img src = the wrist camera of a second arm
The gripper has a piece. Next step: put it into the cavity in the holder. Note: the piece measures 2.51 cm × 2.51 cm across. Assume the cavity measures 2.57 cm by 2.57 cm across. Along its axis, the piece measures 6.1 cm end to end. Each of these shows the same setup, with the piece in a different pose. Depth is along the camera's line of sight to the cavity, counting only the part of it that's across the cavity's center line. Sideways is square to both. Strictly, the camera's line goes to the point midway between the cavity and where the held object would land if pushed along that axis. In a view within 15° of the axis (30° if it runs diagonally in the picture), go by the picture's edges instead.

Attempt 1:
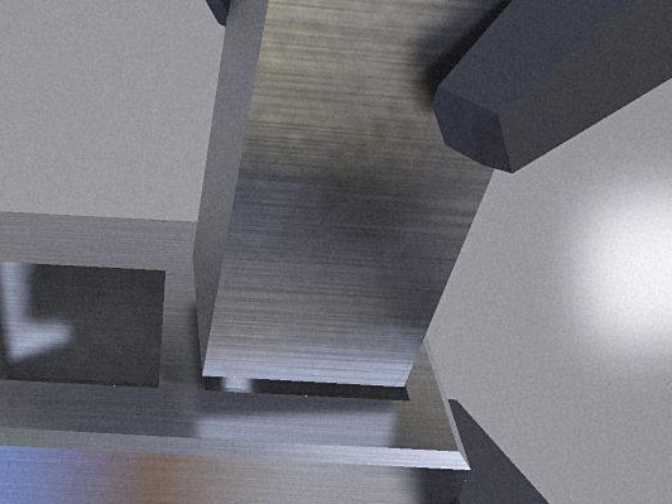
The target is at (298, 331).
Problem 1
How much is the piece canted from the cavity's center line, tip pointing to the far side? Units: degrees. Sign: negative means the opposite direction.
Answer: 0
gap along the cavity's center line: 0.0030 m

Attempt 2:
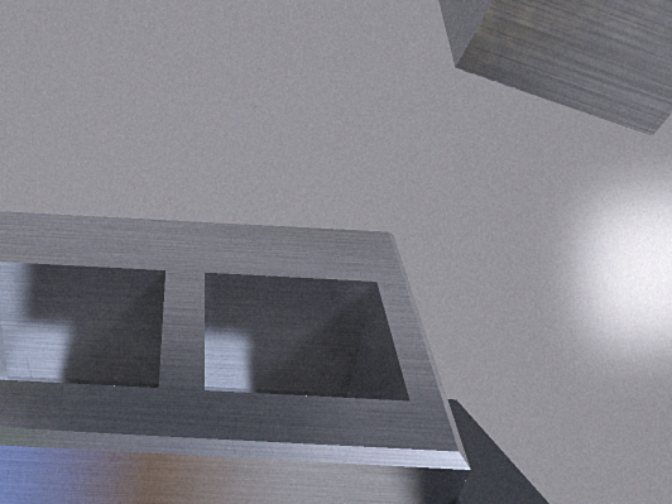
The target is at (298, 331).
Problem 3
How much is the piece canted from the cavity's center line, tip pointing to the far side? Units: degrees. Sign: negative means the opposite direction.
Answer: 2
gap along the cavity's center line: 0.0330 m

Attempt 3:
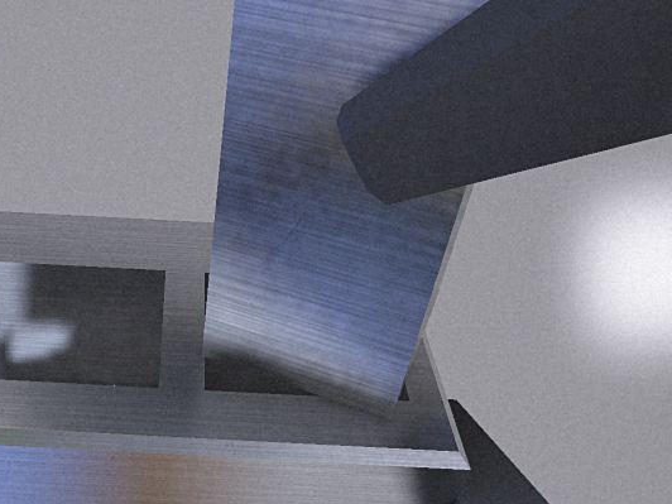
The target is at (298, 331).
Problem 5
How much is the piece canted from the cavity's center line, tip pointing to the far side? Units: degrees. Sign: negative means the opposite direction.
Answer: 0
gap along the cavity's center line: 0.0002 m

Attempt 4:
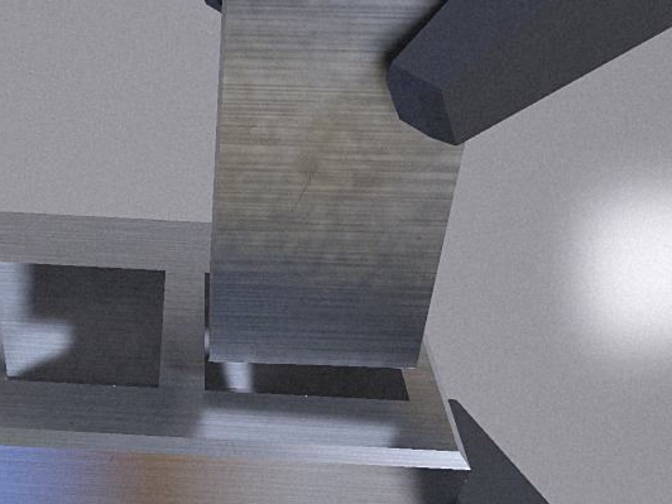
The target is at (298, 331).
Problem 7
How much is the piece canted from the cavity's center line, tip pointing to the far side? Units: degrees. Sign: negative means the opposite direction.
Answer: -9
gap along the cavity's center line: 0.0025 m

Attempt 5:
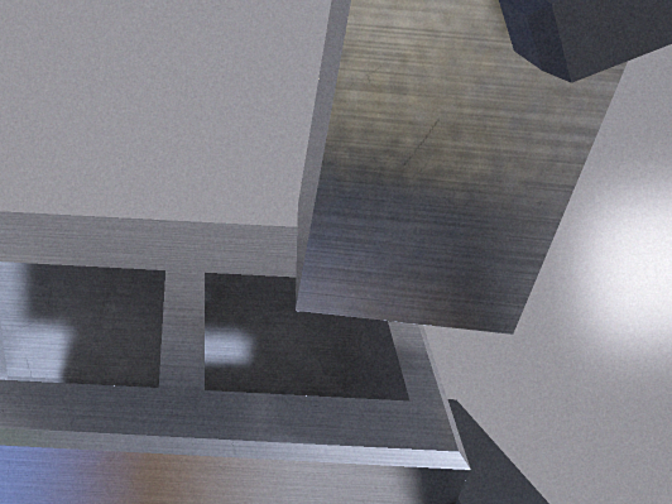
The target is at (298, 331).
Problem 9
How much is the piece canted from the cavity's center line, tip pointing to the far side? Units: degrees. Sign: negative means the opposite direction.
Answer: 0
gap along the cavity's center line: 0.0112 m

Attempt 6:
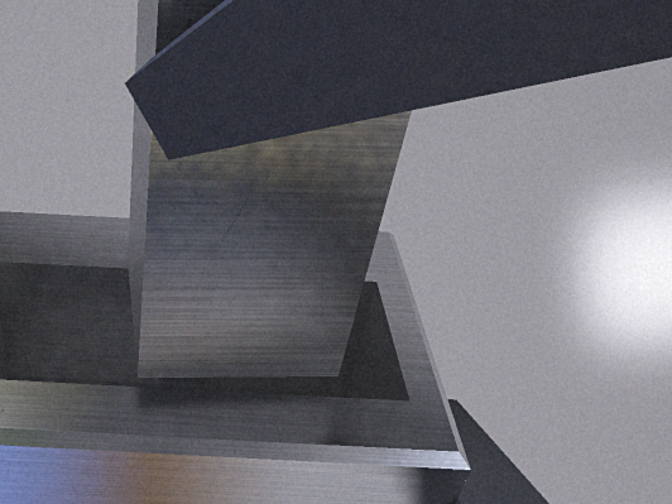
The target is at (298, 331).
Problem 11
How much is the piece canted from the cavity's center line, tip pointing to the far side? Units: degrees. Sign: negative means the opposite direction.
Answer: -1
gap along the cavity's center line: 0.0021 m
